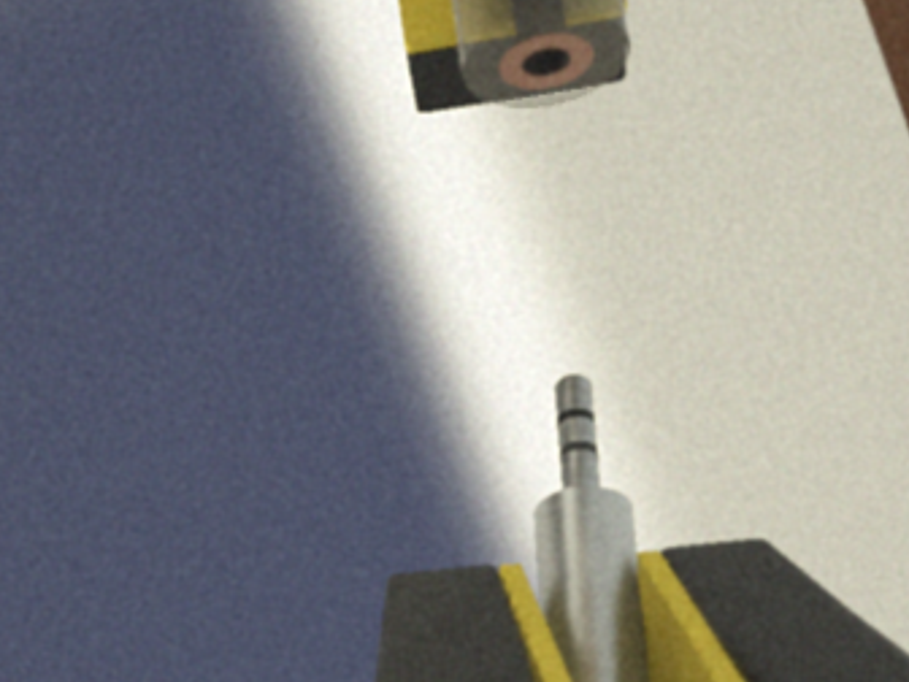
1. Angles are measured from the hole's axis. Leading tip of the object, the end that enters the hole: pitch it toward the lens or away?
Toward the lens
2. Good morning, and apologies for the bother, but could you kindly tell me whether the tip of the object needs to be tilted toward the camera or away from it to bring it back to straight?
Toward
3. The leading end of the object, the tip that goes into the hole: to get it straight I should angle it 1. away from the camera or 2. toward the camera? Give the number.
2
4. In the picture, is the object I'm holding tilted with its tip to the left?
No
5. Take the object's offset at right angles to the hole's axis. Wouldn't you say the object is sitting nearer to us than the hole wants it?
No
